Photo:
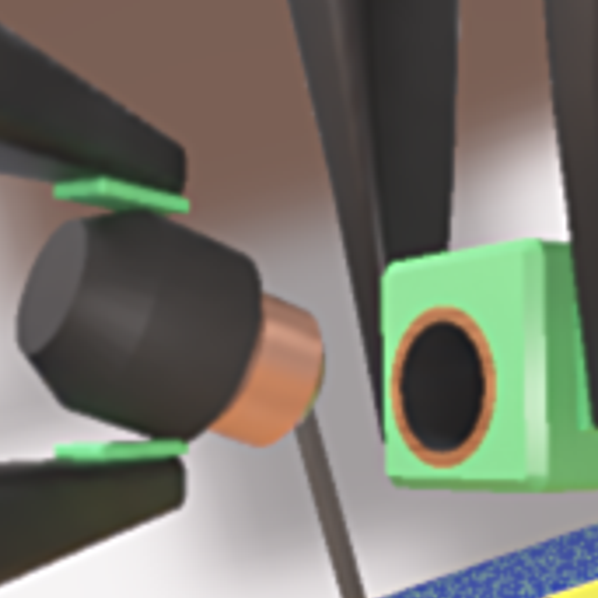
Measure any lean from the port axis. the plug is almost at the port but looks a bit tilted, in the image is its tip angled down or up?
its tip is angled down.
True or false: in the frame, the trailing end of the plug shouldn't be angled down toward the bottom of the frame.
False
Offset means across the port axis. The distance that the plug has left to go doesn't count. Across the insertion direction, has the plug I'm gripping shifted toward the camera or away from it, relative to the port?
It has shifted toward the camera.
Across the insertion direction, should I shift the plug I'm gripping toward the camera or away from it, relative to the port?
I should shift it away from the camera.
